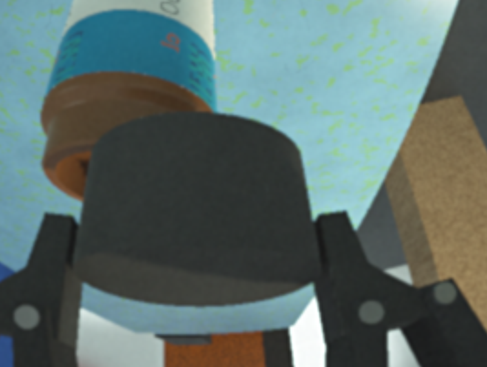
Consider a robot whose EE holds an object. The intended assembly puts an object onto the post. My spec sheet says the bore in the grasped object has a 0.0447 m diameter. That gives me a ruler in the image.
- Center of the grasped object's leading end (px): (196, 171)
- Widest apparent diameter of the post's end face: 162 px
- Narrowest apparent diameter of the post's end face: 65 px
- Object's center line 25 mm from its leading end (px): (197, 272)
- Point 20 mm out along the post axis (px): (118, 256)
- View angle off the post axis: 65°
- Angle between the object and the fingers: 1°
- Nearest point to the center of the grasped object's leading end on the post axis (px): (123, 188)
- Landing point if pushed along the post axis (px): (196, 167)
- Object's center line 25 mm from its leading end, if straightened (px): (199, 273)
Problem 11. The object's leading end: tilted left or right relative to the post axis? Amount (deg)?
Right, 1°
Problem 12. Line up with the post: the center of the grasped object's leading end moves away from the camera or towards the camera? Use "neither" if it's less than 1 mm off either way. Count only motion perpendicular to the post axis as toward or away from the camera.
Away
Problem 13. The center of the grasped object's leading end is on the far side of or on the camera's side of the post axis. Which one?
Camera's side
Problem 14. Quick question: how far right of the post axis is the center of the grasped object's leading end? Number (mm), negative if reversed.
17.5
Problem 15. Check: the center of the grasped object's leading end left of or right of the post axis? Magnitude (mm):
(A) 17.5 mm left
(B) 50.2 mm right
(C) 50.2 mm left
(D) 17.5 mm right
D
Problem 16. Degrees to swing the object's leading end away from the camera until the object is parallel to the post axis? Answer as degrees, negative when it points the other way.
-2
